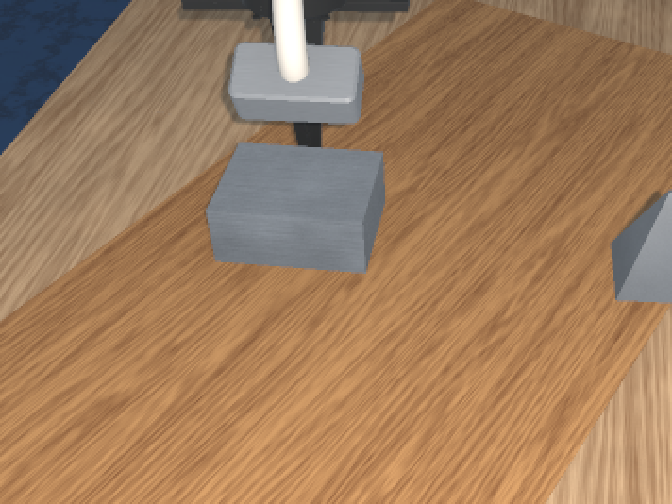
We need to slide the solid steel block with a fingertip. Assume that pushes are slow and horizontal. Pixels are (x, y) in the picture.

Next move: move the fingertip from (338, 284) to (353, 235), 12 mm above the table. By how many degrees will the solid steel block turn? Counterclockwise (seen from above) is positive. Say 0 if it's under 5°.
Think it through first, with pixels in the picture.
In the picture, it goes mostly up.
The center of mass is at (300, 205). Projected to the push's height, it's at (301, 213).
The push's line passes right of the center of mass.
Pushing up, right of the center of mass, turns it counterclockwise.
Answer: 17
